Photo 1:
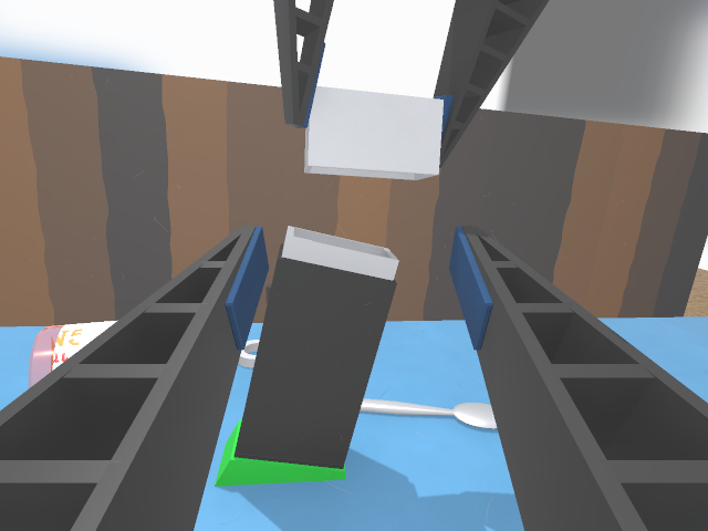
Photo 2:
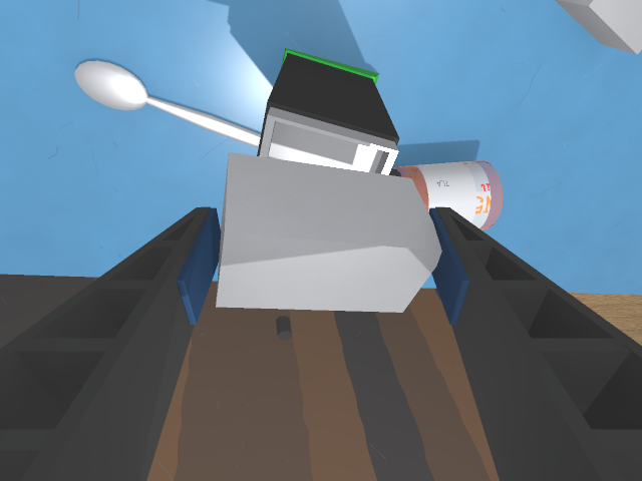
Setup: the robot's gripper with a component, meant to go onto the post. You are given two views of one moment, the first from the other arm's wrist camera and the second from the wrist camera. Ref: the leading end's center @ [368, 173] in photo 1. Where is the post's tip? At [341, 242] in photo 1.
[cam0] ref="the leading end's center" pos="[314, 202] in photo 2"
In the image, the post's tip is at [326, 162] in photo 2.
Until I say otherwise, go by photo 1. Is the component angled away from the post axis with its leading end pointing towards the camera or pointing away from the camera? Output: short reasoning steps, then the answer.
If it were straight, the component would be seen about 90° from end-on
It's seen about 96° from end-on
Its tail end leans 96 - 90 = 6° away from the camera, so its leading end points towards the camera
Answer: Towards
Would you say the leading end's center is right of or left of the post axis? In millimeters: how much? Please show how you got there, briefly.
Leading end at [368, 173], post at [341, 242]
Gap along the axis ≈ 35.7 mm
Pushed straight on, it lands at [350, 244]
Its miss has a component of 8.6 px right
Scale that way ≈ 2.0 px/mm
Offset = 8.6 / 2.0 = 4.3 mm
Answer: 4.3 mm right
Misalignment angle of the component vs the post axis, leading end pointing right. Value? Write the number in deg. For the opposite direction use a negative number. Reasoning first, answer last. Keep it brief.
Leading end at [368, 173]
30 mm back along its center line: [371, 109]
If it were straight, that would be at [384, 110]
The difference has a component of 13.2 px left
At about 2.13 px/mm, that's 13.2 / 2.13 = 6.2 mm
Its tail end leans asin(6.2 / 30) = 12° that way, so its leading end points right
Answer: 12
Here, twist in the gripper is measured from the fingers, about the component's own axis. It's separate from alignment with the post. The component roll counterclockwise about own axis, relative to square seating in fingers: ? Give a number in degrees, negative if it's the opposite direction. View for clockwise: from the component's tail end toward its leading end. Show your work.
Across its leading end, its midline runs from [305, 169] to [427, 177]
Square in the fingers, that would run from [309, 167] to [419, 179]
So it's rolled about 15° clockwise
Answer: -15
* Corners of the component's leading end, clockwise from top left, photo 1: [307, 165], [438, 174], [417, 180], [304, 172]
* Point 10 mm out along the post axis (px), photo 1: [346, 223]
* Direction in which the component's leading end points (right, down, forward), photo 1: [-0.05, 0.99, 0.11]
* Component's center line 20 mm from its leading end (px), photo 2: [322, 245]
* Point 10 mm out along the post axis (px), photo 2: [326, 172]
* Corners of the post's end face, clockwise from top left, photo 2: [267, 114], [398, 151], [376, 203], [256, 172]
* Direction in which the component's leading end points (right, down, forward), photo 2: [-0.14, -0.73, 0.67]
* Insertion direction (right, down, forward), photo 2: [0.00, -0.59, 0.81]
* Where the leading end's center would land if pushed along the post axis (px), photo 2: [316, 159]
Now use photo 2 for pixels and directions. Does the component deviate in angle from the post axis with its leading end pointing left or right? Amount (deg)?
8° left
